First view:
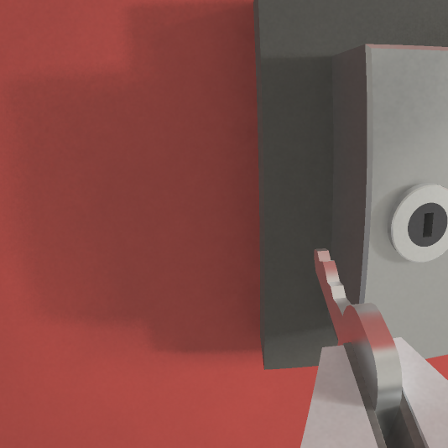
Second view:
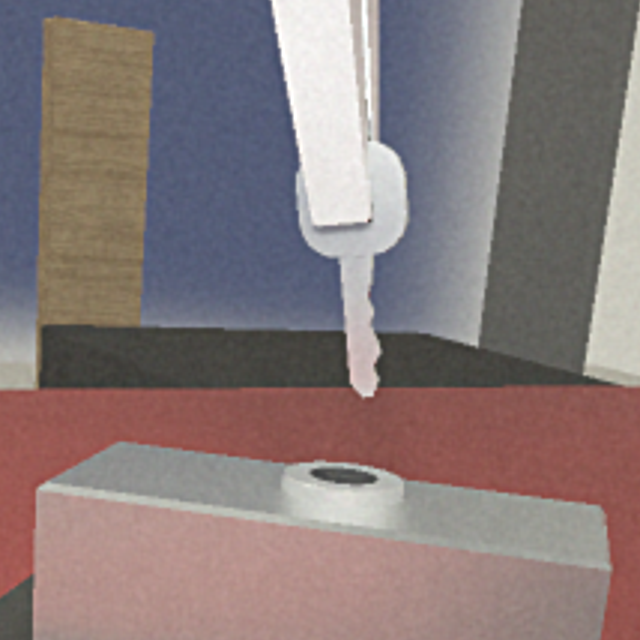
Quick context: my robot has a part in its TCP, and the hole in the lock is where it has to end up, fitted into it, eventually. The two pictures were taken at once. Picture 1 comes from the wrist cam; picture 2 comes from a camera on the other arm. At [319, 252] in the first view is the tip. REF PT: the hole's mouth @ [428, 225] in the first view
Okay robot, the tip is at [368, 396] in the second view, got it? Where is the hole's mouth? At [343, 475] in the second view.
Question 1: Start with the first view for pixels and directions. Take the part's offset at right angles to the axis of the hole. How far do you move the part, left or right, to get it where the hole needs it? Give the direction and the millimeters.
33 mm right
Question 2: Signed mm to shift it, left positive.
-33 mm
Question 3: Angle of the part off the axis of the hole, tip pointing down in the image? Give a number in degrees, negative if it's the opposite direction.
-11
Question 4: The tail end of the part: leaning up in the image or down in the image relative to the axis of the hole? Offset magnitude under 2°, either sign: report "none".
down
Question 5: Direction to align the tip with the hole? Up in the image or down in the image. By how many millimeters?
up, 2 mm
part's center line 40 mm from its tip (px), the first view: [366, 381]
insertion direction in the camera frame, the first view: [0.02, -0.12, 0.99]
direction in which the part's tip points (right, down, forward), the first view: [0.00, -0.30, 0.95]
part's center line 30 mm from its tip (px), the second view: [356, 244]
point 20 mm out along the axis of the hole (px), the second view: [354, 365]
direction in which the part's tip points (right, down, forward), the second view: [0.09, 0.96, 0.28]
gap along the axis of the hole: 9 mm
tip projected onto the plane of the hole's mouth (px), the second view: [364, 441]
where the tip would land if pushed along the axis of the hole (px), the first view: [312, 238]
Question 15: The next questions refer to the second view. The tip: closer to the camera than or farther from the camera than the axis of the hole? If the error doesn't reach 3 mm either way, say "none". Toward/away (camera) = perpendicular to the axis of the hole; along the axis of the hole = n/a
farther
